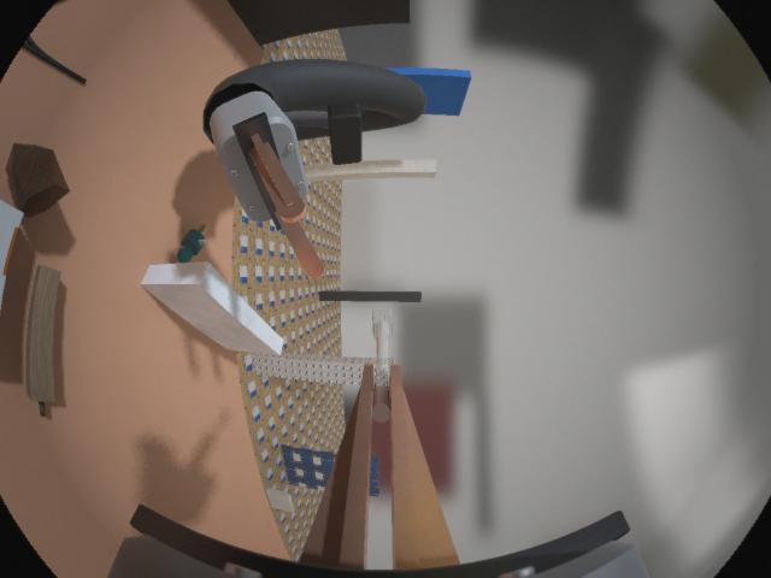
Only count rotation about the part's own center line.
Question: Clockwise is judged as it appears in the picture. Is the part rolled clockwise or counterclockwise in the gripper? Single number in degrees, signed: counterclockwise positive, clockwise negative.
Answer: 2
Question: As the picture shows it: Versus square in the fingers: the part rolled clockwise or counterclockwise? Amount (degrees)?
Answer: 2 degrees counterclockwise
